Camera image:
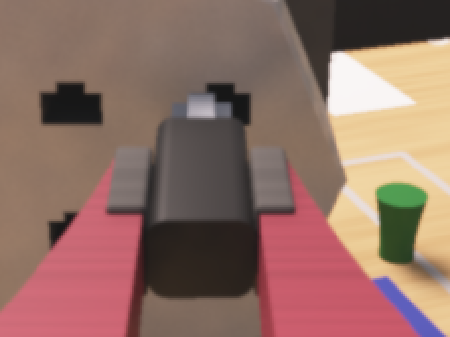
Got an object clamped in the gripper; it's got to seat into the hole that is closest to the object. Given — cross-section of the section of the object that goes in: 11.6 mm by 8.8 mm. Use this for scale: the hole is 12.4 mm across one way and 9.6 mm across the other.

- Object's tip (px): (201, 118)
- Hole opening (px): (220, 109)
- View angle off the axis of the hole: 22.6 degrees
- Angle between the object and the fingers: 0.0 degrees
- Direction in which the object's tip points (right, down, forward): [-0.03, -0.40, 0.92]
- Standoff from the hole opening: 4.7 mm
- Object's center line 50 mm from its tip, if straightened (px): (200, 245)
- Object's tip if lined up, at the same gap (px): (220, 118)
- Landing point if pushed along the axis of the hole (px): (201, 109)

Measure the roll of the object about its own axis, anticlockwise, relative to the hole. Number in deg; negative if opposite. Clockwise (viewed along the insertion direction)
0.0
